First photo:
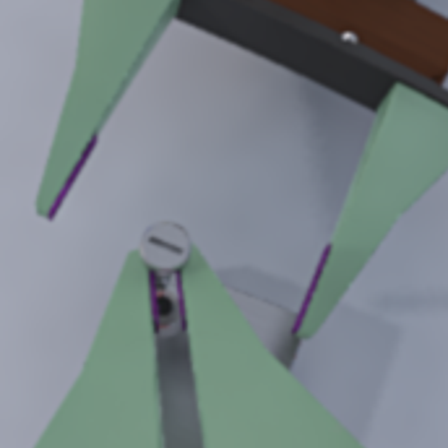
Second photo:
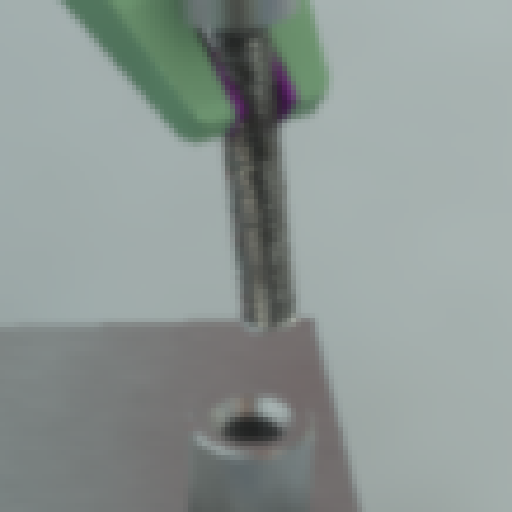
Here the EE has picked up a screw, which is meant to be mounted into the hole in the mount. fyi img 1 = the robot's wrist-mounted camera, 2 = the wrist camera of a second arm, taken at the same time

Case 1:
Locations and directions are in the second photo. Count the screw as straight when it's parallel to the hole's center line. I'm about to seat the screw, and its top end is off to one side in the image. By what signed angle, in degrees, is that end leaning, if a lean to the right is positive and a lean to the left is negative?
-7°

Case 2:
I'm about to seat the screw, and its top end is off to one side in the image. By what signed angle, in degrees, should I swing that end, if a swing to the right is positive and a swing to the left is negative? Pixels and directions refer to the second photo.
7°

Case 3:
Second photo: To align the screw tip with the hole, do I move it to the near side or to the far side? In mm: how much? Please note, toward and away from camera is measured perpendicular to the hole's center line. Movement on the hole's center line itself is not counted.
far side, 2.5 mm

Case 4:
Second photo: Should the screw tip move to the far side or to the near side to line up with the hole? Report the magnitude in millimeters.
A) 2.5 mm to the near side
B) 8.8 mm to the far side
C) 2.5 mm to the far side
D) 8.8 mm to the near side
C

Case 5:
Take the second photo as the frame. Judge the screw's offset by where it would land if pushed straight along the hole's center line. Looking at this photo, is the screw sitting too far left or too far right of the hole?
It's sitting too far right.

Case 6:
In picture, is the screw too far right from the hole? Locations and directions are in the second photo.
Yes
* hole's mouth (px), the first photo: [161, 304]
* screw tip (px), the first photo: [159, 281]
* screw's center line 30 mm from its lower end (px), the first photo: [164, 254]
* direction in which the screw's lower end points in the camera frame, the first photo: [-0.08, 0.14, 0.99]
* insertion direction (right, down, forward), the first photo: [0.01, 0.21, 0.98]
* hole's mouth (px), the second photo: [251, 420]
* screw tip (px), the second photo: [269, 320]
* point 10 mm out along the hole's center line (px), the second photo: [253, 340]
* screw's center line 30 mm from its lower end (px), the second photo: [241, 39]
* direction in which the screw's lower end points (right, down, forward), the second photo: [0.08, 0.85, 0.53]
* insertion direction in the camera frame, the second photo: [-0.04, 0.84, 0.55]
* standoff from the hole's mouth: 13.8 mm
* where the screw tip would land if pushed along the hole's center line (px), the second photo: [266, 433]
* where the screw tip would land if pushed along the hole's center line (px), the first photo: [161, 294]

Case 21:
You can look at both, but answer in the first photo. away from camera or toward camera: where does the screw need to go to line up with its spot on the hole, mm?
toward camera, 3.0 mm

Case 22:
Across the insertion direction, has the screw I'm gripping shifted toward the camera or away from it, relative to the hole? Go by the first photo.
It has shifted away from the camera.
